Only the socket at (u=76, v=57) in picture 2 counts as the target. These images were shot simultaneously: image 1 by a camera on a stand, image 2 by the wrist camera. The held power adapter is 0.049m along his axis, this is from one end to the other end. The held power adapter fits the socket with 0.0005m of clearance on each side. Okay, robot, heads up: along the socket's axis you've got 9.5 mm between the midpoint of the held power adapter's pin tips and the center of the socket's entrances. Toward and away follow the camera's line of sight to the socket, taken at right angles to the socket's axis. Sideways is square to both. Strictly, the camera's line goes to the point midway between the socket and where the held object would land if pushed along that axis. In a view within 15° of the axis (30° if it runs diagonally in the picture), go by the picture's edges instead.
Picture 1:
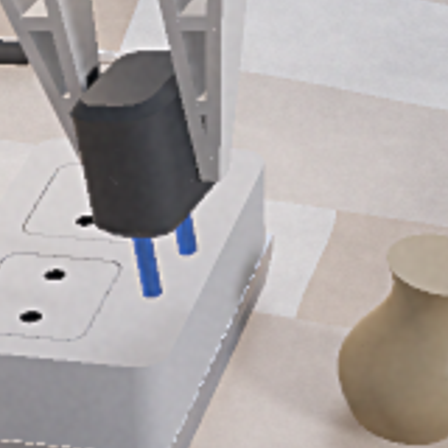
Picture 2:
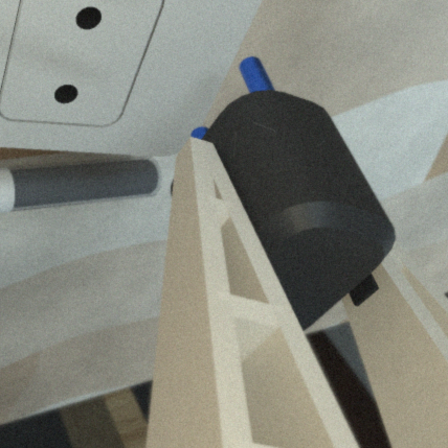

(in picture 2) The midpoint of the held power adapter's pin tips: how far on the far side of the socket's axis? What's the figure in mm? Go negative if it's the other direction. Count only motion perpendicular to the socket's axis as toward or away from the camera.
19.6
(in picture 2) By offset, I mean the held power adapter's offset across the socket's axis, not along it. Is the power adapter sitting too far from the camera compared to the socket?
Yes
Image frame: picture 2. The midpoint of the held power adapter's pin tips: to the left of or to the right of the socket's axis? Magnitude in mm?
23.5 mm right
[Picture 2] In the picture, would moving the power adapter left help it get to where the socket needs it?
Yes
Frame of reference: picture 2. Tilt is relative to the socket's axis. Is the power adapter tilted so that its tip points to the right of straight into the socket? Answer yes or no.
yes
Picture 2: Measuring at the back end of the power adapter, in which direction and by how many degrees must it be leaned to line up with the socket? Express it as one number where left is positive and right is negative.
-6.0°
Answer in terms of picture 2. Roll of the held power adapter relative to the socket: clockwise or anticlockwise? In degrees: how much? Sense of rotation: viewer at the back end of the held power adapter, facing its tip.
9.6° clockwise
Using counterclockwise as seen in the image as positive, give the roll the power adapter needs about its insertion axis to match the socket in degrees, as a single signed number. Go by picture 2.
9.6
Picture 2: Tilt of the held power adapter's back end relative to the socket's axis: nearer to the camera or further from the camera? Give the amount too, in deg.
4.8° nearer
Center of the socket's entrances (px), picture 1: [43, 295]
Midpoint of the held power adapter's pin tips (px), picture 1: [170, 273]
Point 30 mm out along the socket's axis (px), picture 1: [35, 181]
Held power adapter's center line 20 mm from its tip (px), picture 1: [156, 194]
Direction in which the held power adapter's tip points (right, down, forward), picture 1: [0.27, 0.82, 0.51]
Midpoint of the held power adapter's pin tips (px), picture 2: [223, 100]
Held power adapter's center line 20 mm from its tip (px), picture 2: [248, 163]
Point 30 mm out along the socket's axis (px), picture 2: [109, 154]
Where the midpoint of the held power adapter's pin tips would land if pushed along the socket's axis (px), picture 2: [208, 73]
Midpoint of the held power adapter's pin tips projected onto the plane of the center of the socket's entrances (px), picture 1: [172, 309]
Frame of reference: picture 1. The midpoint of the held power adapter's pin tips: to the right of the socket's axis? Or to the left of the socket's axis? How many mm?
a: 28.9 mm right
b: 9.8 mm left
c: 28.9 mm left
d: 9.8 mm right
a
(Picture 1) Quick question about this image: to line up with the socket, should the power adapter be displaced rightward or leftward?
It should be displaced leftward.
